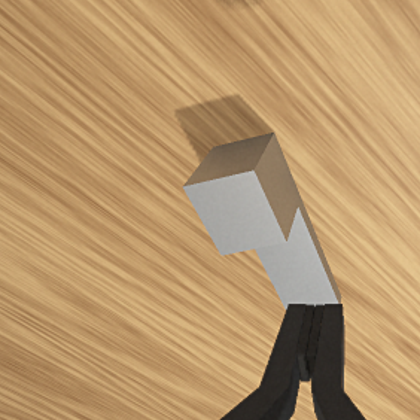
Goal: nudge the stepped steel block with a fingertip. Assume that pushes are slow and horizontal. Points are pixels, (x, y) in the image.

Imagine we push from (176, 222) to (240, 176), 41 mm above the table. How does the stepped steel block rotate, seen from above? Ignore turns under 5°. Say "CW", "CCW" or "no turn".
CW
